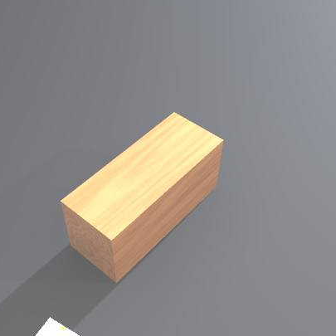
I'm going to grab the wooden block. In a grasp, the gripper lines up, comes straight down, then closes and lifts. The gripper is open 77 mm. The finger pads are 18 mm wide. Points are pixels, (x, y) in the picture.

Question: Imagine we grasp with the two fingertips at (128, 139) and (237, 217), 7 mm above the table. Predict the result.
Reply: It's held firmly, and lifts cleanly.
